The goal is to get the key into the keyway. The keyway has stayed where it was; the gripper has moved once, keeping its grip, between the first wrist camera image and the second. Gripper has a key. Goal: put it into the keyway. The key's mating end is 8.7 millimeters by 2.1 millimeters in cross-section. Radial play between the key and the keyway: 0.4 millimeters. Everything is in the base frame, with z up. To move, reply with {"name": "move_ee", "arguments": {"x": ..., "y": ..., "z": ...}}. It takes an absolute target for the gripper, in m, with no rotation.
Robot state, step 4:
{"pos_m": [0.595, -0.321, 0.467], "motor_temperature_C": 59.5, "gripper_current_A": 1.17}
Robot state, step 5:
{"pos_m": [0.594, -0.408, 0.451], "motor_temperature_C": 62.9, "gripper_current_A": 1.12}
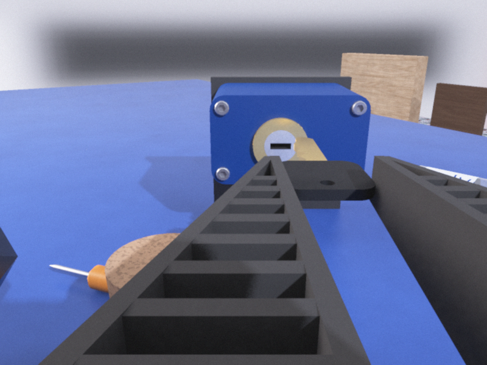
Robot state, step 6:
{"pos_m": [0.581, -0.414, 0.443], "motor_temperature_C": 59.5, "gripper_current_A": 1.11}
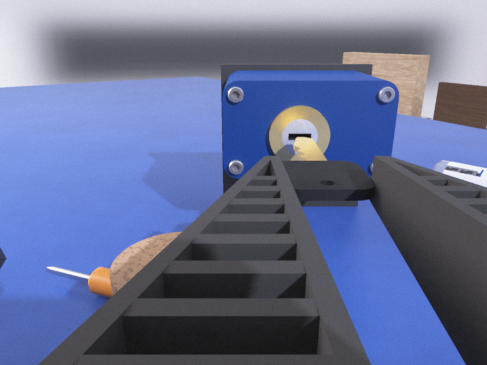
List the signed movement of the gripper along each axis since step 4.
[-0.014, -0.093, -0.024]
